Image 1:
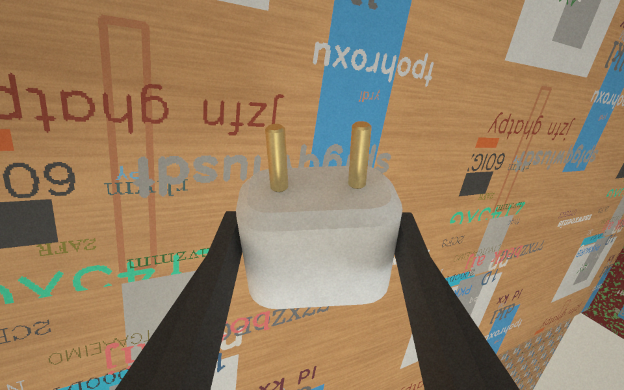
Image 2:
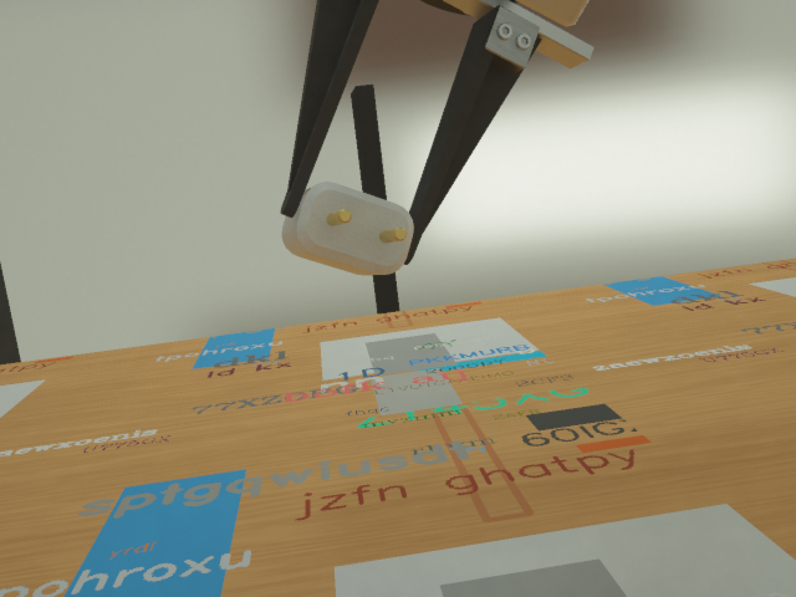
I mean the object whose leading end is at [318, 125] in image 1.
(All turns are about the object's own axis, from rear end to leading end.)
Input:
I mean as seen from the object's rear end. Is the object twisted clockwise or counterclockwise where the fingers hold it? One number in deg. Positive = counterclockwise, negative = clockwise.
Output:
-5
